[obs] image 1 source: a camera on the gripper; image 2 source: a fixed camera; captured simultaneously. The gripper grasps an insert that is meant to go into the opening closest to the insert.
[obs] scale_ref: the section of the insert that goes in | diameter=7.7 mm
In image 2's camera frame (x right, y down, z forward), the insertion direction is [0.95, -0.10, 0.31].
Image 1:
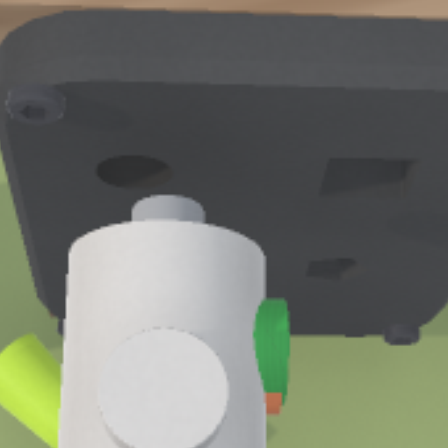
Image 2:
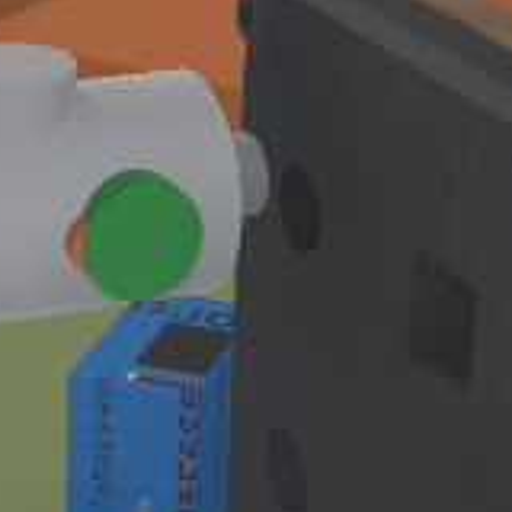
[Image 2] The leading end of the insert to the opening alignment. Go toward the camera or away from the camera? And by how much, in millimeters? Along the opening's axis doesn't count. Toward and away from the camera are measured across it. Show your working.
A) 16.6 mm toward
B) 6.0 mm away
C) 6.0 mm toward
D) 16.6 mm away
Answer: Image 2: tip at (251, 173), opening at (299, 210)
Image 1: tip at (168, 209), opening at (134, 172)
Let g be the gap along the axis, d the offset away from image 2's camera, and s the offset downward in image 2
s ≈ -4.0 mm
In image 2 it looks 3.9 mm out along the axis: 0.9 g + 0.43 d = 3.9
In image 1 it looks 3.7 mm across the axis (right is positive): -0.9 d + 0.43 s = 3.7
Solving: g = 7.2 mm, d = -6.0 mm
Final answer: B
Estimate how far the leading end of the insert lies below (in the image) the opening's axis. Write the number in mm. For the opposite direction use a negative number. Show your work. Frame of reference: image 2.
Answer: Tip at (251, 173), opening at (299, 210)
Gap along the axis ≈ 7.2 mm
Pushed straight in, it lands at (321, 164)
Its miss has a component of 42.3 px up in the image
Scale that way ≈ 10.65 px/mm
Offset = 42.3 / 10.65 = 4.0 mm
Final answer: -4.0
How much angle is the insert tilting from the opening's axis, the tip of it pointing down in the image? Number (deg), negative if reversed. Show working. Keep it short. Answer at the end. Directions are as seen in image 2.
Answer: Tip at (251, 173)
20 mm back along its center line: (46, 199)
If it were straight, that would be at (46, 199)
The difference has a component of 0.0 px down in the image
At about 11.26 px/mm, that's 0.0 / 11.26 = 0.0 mm
Its back end leans asin(0.0 / 20) = 0° that way
Final answer: 0
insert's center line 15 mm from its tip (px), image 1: (164, 344)
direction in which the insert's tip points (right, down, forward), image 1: [0.01, -0.92, 0.40]
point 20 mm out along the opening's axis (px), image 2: (104, 235)
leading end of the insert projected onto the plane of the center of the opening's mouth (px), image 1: (169, 149)
